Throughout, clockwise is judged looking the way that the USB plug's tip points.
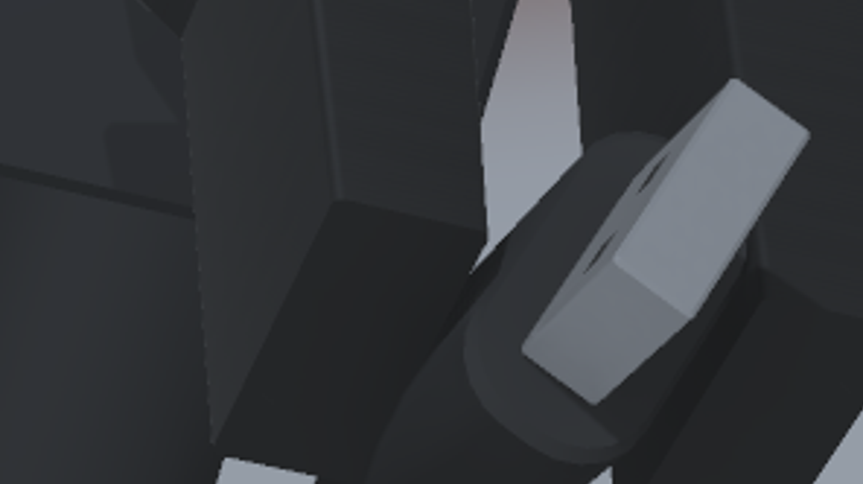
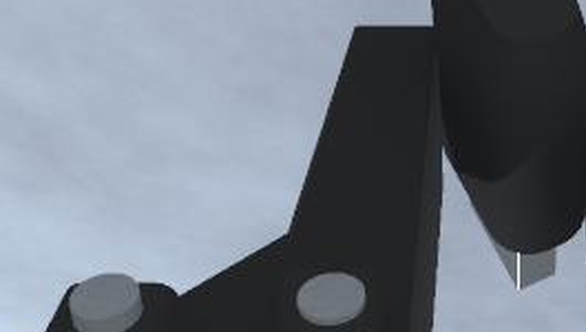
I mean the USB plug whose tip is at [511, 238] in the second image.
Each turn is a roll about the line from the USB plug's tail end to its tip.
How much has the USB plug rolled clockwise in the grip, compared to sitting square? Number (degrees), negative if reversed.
-27
